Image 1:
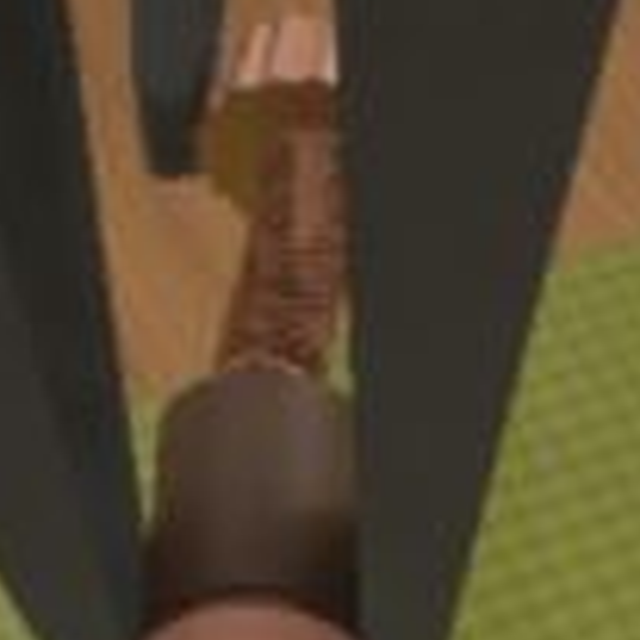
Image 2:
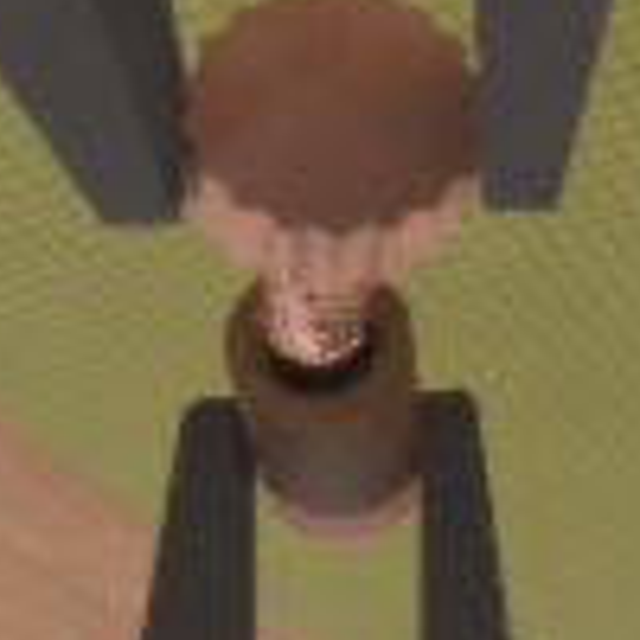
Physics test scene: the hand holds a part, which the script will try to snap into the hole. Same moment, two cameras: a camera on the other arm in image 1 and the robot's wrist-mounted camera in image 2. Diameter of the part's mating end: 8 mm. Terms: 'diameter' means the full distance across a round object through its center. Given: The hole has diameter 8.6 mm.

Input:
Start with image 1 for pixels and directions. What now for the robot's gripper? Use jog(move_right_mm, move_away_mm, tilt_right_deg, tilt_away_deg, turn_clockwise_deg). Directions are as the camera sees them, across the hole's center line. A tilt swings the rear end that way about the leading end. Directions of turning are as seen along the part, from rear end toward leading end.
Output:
jog(0.1, -0.1, -8, 2, 0)
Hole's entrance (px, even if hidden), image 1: [263, 431]
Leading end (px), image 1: [264, 395]
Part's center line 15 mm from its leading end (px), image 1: [300, 234]
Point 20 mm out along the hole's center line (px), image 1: [274, 217]
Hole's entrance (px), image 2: [318, 338]
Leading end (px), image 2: [313, 318]
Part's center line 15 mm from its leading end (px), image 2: [323, 217]
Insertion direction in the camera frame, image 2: [0.01, 0.36, 0.93]
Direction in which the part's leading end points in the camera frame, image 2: [-0.13, 0.34, 0.93]
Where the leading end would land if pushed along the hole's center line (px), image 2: [317, 337]
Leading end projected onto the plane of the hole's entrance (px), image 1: [262, 432]
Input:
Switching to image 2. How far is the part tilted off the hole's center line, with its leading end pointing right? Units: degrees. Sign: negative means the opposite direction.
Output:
-7.6
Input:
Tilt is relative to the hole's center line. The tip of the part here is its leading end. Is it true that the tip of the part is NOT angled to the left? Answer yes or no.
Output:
no
